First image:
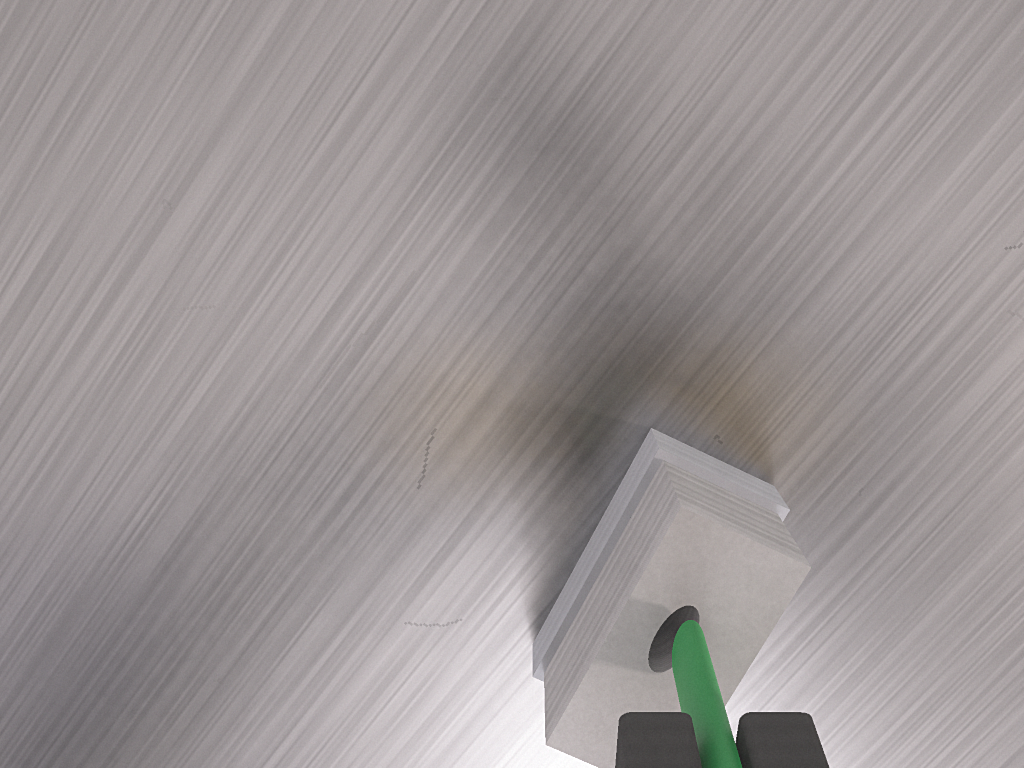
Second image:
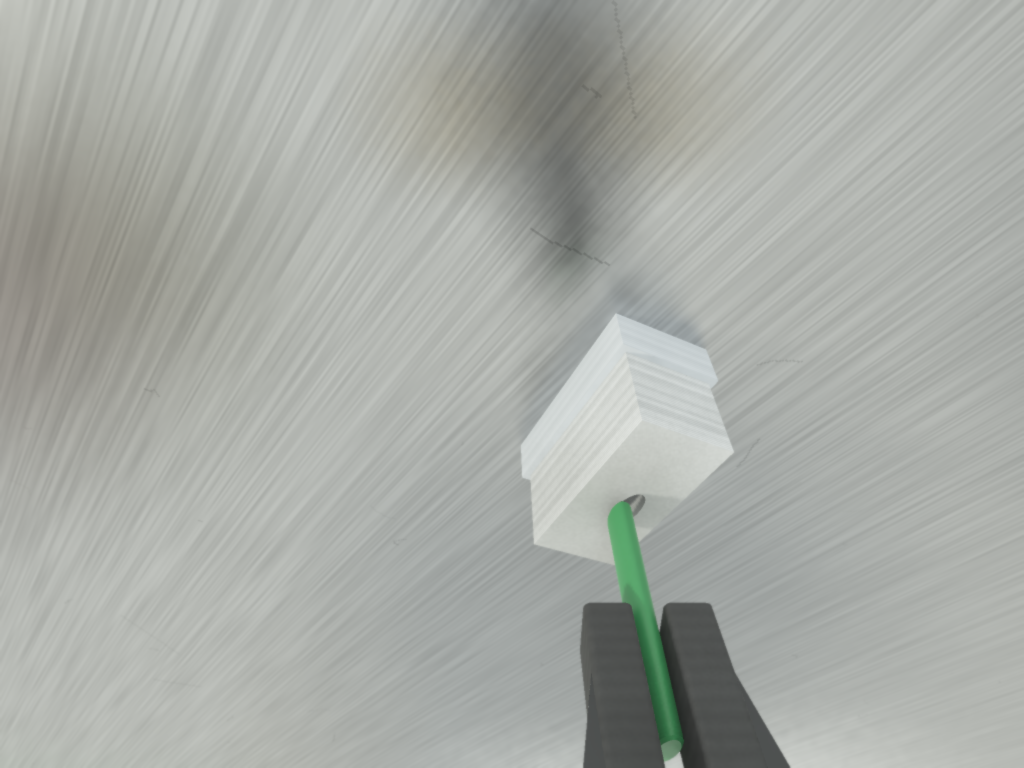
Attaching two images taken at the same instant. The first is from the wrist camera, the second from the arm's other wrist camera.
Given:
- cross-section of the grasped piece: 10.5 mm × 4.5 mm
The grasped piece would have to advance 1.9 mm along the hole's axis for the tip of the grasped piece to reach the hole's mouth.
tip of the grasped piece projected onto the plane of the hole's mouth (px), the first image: (686, 646)
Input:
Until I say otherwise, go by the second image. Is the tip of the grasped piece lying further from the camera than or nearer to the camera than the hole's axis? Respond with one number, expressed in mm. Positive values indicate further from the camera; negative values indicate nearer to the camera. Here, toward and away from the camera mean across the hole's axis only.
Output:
-1.4
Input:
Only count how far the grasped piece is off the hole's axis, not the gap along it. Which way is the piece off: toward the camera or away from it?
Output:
Toward the camera, 1.4 mm.
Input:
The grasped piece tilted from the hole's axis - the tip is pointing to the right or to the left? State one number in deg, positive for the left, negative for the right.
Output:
1
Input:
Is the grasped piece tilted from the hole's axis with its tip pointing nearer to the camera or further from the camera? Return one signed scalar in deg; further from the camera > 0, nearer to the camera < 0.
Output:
-1
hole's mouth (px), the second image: (626, 510)
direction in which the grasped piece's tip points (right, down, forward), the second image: [-0.05, -0.69, 0.73]
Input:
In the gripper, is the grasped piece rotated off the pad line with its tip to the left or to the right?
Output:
left
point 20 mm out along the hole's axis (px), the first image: (698, 730)
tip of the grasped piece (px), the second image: (619, 516)
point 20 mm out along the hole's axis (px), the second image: (644, 607)
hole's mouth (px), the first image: (673, 639)
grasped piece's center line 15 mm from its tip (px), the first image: (704, 719)
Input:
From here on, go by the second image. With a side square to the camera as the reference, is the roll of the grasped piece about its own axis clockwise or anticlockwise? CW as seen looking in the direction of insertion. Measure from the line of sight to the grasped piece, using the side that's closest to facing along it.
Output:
clockwise
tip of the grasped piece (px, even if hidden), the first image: (688, 653)
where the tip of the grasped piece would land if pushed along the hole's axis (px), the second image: (617, 507)
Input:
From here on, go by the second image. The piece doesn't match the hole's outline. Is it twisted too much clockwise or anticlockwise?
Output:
anticlockwise
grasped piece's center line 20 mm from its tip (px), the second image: (639, 616)
